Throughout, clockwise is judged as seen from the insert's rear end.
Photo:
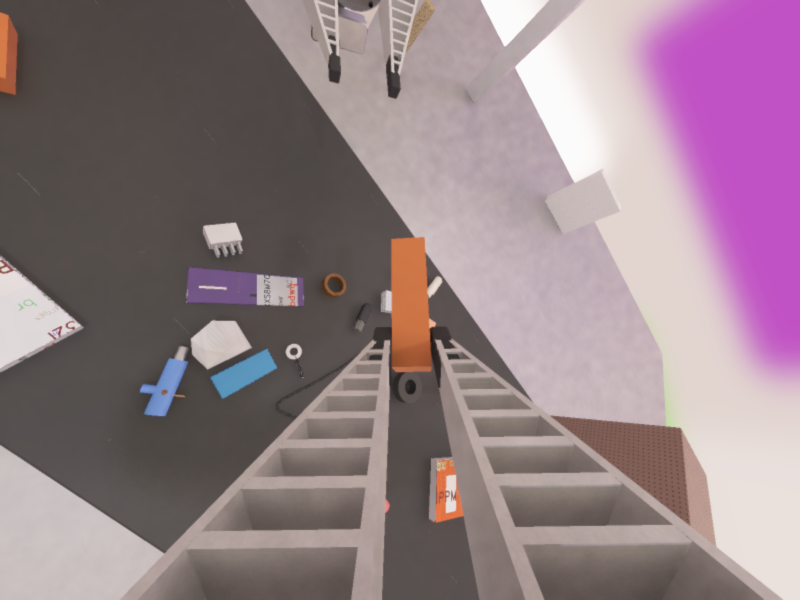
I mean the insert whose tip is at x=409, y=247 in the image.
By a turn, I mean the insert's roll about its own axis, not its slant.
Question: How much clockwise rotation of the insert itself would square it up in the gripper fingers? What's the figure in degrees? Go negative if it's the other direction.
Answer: 5
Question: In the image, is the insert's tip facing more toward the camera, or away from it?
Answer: away
